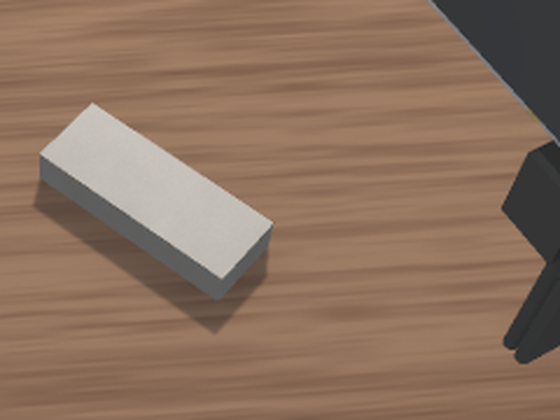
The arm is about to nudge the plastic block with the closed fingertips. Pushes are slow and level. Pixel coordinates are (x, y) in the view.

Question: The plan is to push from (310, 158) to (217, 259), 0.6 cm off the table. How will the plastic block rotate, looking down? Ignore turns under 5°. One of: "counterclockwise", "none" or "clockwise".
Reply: clockwise
